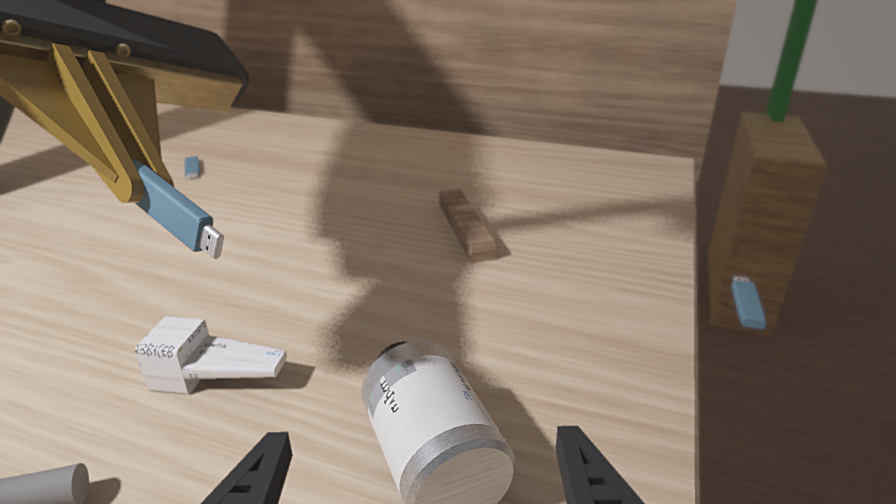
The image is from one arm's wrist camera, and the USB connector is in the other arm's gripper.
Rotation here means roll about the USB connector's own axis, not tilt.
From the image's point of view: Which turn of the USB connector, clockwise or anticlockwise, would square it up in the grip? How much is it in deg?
Clockwise, 6°
